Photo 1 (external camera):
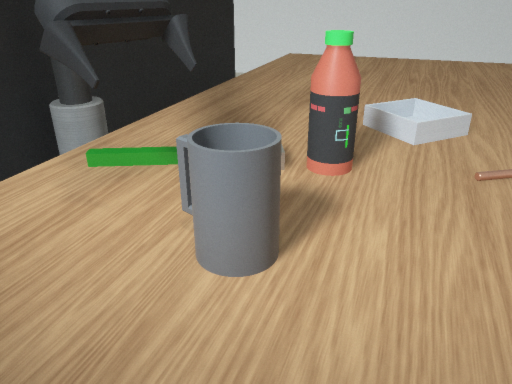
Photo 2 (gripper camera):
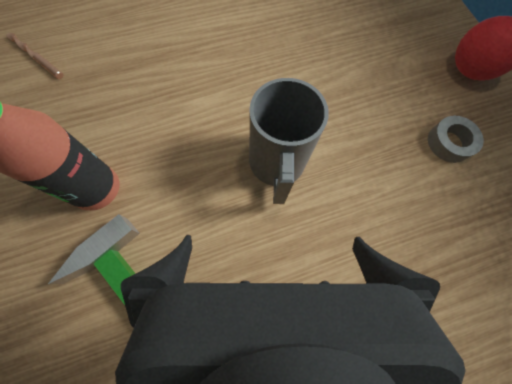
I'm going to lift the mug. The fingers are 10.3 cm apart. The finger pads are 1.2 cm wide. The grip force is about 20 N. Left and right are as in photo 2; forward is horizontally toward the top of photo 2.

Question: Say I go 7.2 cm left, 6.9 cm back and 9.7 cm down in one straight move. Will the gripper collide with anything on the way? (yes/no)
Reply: no
